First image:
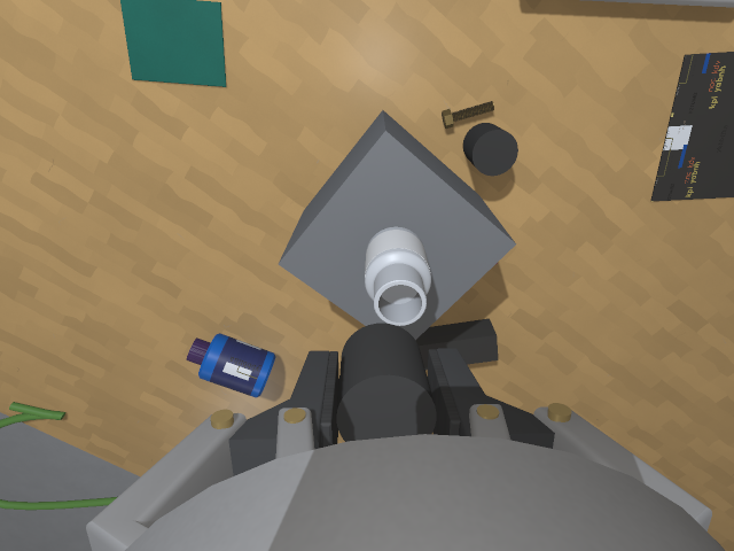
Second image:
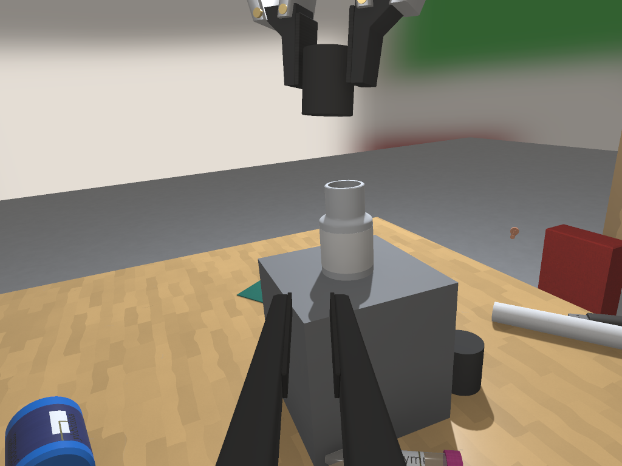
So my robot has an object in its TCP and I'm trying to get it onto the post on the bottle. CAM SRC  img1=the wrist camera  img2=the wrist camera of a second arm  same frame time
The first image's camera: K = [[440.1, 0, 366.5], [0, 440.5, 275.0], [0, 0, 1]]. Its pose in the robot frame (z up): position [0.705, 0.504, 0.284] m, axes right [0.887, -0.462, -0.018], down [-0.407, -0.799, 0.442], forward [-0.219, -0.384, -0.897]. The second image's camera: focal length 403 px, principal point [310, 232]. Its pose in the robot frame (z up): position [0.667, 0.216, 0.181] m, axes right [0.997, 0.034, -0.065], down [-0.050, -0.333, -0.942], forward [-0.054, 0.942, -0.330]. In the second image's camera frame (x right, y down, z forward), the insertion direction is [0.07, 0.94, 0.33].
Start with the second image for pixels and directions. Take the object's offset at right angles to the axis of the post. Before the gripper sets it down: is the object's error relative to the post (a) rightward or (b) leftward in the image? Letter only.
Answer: b

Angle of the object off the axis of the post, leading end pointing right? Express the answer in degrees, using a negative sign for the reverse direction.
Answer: -5

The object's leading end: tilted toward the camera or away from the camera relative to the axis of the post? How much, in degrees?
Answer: Toward, 6 degrees

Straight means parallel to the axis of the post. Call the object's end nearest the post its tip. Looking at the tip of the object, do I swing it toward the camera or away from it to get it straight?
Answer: Away

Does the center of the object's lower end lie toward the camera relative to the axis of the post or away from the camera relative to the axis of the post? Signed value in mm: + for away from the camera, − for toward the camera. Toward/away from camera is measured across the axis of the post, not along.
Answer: 3.2

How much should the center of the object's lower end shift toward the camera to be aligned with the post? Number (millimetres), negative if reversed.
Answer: 3.2

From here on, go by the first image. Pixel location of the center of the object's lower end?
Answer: [381, 359]

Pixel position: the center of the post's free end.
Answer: [400, 304]

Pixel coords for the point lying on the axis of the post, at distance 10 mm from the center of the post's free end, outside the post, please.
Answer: [401, 317]

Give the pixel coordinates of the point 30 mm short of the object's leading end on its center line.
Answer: [386, 417]

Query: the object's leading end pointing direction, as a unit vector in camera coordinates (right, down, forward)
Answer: [-0.02, -0.32, 0.95]

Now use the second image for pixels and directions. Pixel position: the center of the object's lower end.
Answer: [327, 115]

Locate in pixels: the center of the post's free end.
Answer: [344, 184]

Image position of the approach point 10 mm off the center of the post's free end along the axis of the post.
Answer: [343, 165]

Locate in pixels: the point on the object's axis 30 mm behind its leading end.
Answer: [329, 50]

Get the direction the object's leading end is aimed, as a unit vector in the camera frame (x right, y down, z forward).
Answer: [-0.03, 0.97, 0.24]

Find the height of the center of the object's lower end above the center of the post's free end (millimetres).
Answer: 34.7 mm

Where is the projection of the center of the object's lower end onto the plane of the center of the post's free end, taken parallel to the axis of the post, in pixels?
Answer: [330, 183]

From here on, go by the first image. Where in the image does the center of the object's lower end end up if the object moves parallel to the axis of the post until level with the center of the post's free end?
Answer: [380, 304]
